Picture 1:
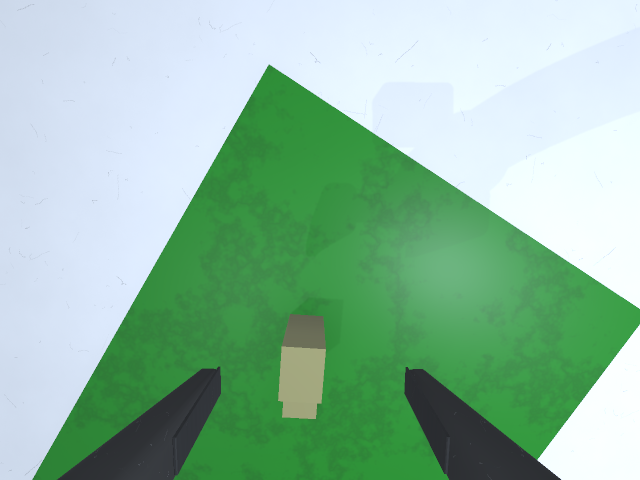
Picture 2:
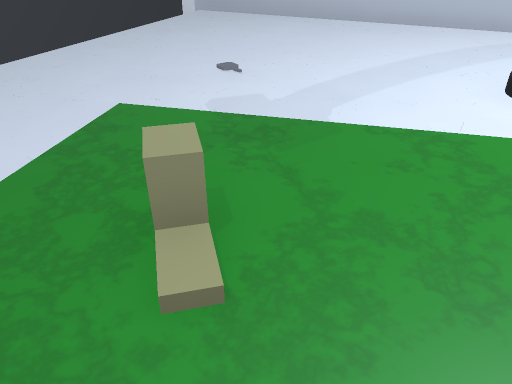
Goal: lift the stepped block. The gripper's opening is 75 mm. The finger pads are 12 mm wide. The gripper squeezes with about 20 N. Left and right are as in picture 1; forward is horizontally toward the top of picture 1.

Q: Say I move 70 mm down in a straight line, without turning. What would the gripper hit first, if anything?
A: Nothing
